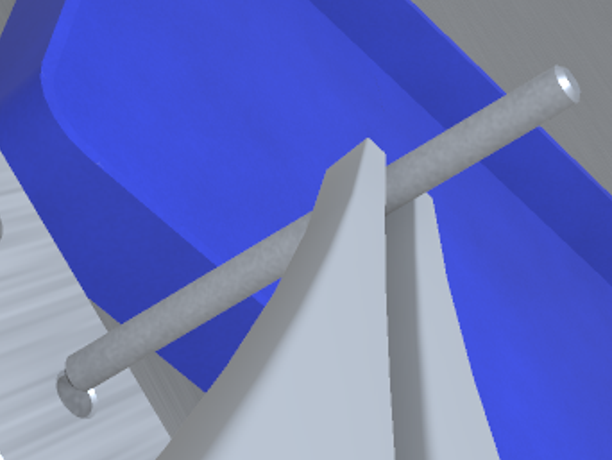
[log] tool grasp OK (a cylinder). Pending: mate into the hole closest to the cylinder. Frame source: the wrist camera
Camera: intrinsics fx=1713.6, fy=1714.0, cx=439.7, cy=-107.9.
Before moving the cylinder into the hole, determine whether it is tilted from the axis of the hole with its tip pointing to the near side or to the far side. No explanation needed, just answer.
Near side

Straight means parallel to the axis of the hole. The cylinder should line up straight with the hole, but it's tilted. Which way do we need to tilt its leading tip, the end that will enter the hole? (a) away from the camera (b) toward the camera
a

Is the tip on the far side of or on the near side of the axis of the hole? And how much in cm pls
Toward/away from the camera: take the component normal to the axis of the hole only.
0.06 cm to the near side

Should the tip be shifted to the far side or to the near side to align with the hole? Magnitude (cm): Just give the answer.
0.06 cm to the far side

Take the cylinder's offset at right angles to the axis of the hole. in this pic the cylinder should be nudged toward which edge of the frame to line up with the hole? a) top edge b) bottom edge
b

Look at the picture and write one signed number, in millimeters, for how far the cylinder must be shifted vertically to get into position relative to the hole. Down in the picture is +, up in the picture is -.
+1.7 mm

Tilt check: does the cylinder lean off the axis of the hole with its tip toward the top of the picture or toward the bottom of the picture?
Up

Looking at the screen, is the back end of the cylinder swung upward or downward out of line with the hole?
downward
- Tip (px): [74, 376]
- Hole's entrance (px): [77, 394]
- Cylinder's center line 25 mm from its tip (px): [260, 265]
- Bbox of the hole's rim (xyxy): [59, 373, 94, 415]
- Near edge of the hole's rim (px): [65, 402]
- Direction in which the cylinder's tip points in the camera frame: [-0.82, 0.52, 0.25]
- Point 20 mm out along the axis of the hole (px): [210, 292]
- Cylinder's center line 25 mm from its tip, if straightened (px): [242, 246]
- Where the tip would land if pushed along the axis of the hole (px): [65, 382]
